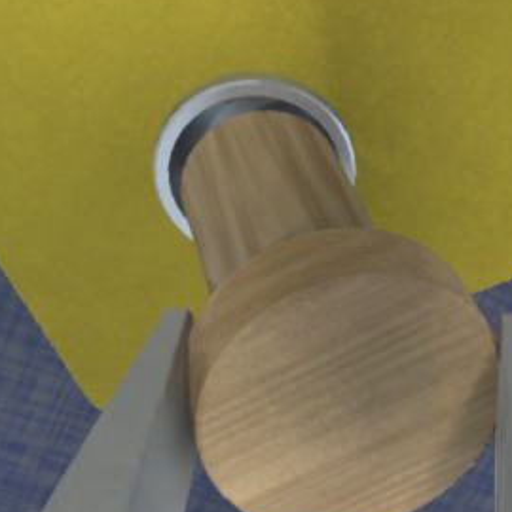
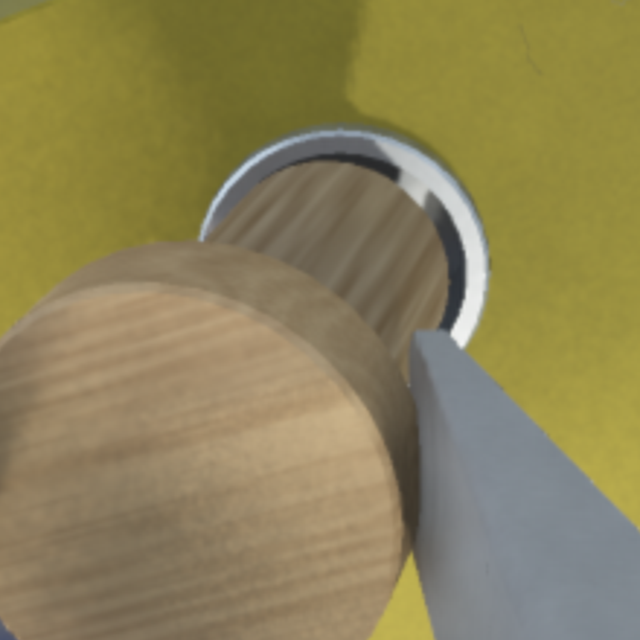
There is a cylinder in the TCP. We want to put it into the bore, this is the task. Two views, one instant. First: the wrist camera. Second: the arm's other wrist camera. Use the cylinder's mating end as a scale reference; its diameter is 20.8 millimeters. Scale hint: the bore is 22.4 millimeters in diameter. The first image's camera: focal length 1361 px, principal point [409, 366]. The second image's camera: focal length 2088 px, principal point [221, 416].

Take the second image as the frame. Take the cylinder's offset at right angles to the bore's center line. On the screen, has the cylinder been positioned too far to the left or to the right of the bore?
It has been positioned too far to the left.
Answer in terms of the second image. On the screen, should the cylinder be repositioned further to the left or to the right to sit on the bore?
It should be repositioned further to the right.
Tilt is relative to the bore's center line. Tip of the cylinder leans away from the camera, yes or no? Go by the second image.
No
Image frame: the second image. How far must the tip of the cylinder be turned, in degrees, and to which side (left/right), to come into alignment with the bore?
8.9 degrees, left
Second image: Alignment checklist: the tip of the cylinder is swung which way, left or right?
right
